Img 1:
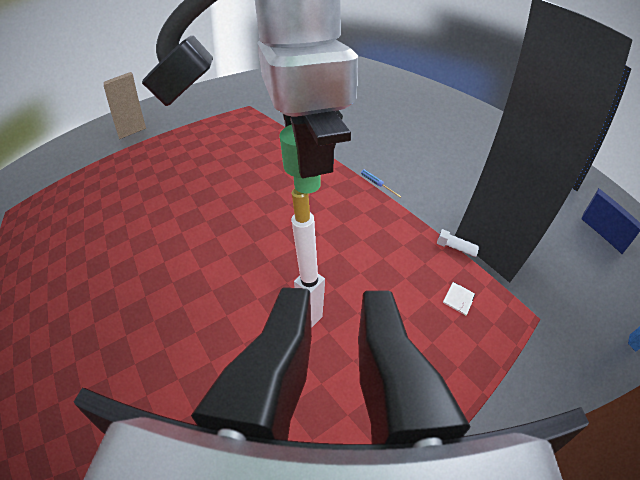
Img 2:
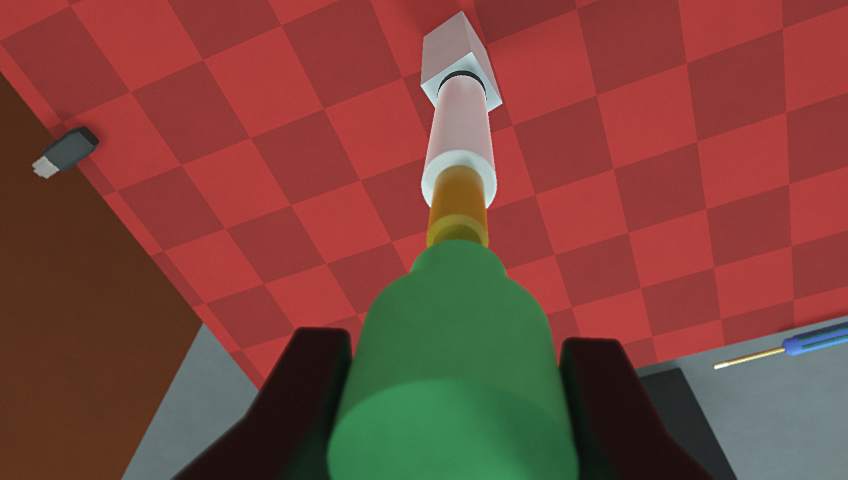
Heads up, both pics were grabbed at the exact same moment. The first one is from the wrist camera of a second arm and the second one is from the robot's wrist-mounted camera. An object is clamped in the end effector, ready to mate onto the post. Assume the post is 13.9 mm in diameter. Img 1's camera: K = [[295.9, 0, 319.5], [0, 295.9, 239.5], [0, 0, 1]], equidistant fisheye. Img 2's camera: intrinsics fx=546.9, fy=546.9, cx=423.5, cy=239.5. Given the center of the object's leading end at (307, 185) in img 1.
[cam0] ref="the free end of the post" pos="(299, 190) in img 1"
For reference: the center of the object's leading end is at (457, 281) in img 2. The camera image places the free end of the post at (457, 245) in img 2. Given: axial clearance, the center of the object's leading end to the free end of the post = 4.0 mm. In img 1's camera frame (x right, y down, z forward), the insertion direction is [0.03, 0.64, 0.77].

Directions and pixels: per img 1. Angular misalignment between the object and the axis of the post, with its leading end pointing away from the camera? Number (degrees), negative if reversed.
0.3

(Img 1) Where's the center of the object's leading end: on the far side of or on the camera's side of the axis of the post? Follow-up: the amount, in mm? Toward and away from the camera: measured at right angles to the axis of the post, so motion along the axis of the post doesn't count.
far side, 1.6 mm

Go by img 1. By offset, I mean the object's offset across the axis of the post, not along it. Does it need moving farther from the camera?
No.

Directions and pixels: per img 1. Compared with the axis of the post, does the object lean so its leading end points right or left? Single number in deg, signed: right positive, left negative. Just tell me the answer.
-0.5

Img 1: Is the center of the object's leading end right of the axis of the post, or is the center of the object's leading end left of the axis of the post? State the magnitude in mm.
right, 6.8 mm

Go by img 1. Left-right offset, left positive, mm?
-6.8 mm

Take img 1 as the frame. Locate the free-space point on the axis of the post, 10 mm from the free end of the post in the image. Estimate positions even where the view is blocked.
(298, 181)

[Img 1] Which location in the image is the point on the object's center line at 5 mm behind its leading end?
(307, 180)

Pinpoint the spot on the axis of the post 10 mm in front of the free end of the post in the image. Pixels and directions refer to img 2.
(456, 269)

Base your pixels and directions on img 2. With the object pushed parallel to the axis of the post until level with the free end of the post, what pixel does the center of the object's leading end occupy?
(458, 272)

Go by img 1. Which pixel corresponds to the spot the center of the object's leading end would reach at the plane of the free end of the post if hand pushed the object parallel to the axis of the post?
(307, 188)

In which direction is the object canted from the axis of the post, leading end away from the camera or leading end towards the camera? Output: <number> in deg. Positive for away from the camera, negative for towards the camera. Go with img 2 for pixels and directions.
-0.4
